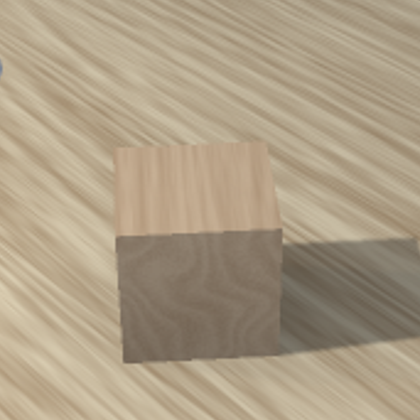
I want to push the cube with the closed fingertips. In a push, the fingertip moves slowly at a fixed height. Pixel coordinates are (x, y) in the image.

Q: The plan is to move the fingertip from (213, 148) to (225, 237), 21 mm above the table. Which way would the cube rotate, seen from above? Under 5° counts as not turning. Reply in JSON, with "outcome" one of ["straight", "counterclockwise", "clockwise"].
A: {"outcome": "clockwise"}

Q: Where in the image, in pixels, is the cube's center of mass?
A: (195, 251)

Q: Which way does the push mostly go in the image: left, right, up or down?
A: down
